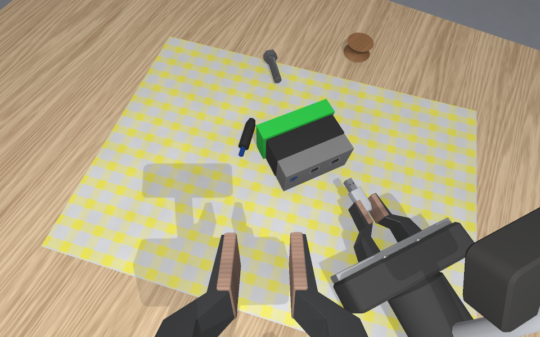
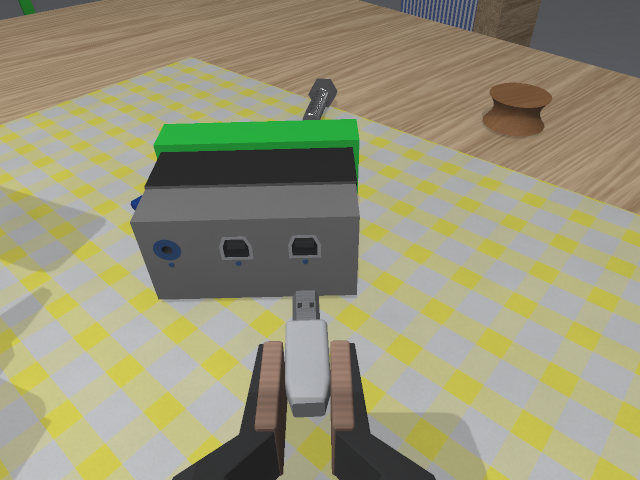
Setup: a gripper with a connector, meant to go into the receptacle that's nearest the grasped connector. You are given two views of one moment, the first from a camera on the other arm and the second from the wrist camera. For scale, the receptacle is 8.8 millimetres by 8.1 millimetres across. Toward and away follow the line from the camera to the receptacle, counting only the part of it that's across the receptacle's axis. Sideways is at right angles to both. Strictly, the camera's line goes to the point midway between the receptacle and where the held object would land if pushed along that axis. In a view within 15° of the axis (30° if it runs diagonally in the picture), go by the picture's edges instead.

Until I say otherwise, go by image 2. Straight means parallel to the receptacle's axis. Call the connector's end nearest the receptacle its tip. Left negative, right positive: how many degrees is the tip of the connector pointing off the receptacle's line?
-2°
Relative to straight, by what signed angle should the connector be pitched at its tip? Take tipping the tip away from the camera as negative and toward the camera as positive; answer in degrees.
-3°
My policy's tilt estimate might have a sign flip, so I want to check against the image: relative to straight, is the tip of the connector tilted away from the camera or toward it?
The tip is tilted toward the camera.
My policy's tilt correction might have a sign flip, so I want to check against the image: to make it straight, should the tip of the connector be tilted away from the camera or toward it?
The tip should be tilted away from the camera.
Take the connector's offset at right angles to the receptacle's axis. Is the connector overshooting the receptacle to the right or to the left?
right
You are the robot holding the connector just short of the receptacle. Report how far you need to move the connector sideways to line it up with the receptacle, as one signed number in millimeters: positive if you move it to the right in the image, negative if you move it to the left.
-0.7 mm
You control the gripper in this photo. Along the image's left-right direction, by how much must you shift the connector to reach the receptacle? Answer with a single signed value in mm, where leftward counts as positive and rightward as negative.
+0.7 mm
